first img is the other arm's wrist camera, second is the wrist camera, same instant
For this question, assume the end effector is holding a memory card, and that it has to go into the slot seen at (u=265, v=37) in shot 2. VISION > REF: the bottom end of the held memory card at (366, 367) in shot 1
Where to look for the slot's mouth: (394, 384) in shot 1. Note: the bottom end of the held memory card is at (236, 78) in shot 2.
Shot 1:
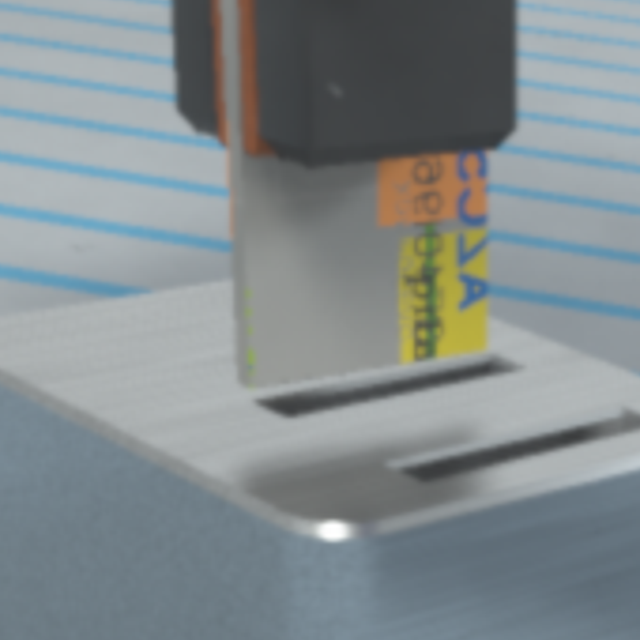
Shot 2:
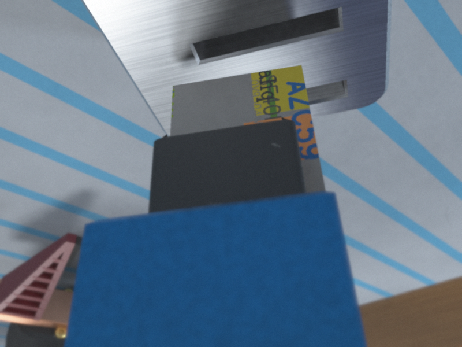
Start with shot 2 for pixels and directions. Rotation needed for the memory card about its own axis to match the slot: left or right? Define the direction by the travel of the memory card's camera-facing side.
left

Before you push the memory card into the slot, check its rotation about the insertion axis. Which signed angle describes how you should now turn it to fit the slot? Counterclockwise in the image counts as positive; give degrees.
+5°

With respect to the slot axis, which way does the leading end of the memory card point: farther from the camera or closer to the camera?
farther

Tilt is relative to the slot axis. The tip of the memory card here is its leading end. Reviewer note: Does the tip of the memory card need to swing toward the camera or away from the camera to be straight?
The tip needs to swing 3° toward the camera.

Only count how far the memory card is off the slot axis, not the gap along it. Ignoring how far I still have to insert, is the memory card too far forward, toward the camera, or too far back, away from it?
It's too far back.

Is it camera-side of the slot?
No.
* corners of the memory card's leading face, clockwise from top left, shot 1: (237, 384), (474, 346), (487, 351), (250, 390)
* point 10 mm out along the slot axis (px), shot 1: (397, 274)
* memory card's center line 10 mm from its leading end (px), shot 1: (364, 251)
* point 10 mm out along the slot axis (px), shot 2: (271, 77)
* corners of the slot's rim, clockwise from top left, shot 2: (192, 45), (338, 9), (340, 29), (200, 62)
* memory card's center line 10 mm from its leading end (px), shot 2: (239, 118)
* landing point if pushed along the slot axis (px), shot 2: (235, 63)
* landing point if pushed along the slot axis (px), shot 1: (366, 411)

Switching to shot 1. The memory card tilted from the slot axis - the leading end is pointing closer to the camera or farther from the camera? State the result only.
closer

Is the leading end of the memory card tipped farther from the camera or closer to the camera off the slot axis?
closer

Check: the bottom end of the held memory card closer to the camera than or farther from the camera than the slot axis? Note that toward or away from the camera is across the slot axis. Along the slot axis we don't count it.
closer

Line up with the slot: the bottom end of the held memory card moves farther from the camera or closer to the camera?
farther

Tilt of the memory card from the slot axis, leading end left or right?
right

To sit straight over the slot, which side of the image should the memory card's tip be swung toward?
Left
